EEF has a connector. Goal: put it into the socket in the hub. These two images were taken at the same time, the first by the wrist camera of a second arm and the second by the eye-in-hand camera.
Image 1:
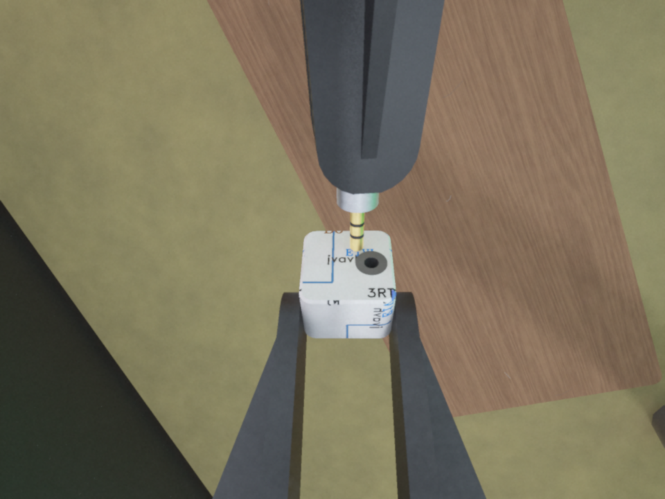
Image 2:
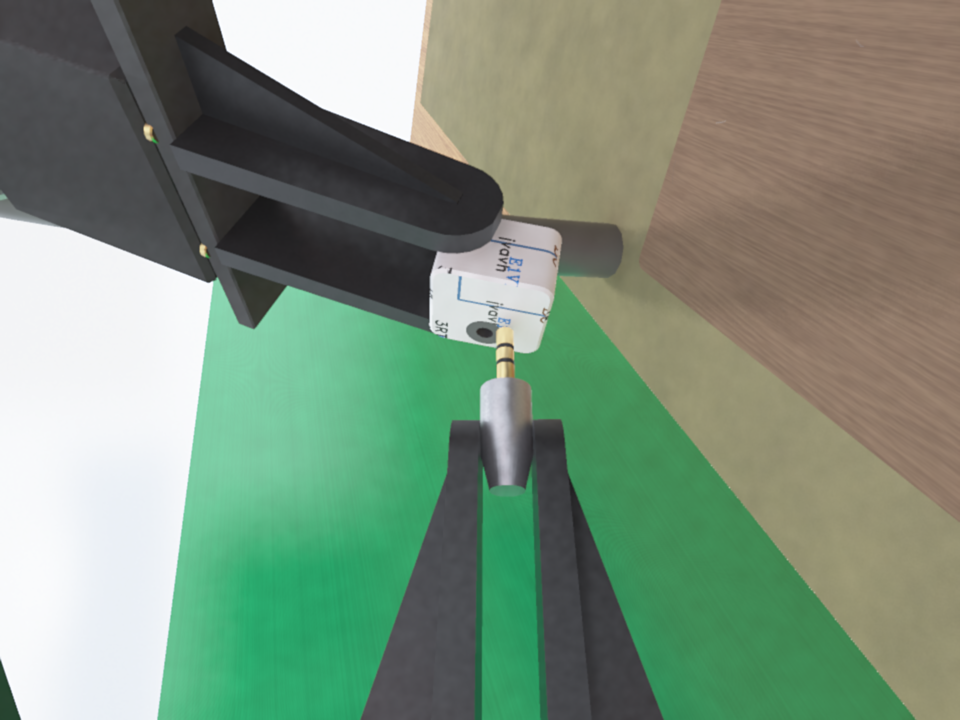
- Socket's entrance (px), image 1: [371, 262]
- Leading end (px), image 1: [356, 248]
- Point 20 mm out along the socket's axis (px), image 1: [375, 202]
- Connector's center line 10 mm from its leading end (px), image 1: [357, 215]
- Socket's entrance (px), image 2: [484, 332]
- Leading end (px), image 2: [504, 330]
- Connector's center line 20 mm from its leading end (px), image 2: [506, 417]
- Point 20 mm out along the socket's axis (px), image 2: [467, 415]
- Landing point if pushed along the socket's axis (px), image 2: [505, 326]
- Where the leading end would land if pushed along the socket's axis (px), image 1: [356, 250]
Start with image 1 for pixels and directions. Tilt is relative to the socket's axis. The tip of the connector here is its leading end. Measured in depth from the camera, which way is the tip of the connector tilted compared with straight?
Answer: Toward the camera
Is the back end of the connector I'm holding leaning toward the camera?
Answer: No.
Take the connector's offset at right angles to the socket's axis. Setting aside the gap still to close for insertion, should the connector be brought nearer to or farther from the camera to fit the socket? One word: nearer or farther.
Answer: nearer
